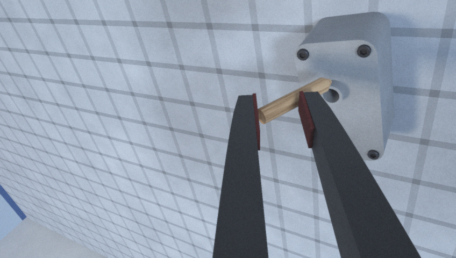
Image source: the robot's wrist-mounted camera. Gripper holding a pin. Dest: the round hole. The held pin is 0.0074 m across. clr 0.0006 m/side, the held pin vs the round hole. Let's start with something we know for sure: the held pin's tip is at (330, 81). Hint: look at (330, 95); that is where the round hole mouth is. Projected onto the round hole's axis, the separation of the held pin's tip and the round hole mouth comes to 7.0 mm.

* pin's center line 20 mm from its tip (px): (297, 97)
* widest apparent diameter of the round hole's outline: 17 px
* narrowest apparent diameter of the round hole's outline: 14 px
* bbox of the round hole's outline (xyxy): [322, 88, 339, 102]
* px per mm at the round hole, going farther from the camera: 1.6
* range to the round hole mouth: 18.8 cm
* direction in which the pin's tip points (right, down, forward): [0.84, -0.43, 0.33]
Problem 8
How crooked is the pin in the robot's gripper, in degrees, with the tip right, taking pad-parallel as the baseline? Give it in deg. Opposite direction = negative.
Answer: +58
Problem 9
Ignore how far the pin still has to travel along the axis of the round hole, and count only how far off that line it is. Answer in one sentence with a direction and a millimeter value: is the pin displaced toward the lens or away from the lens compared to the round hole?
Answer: It is displaced 12.6 mm toward the lens.
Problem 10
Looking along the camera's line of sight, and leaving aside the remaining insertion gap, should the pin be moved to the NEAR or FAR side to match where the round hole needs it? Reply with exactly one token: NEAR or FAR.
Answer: FAR
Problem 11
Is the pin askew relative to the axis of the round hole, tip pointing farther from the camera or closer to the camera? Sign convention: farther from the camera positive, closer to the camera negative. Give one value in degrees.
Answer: -13
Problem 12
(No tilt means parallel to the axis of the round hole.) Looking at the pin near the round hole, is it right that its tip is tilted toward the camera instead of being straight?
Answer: Yes
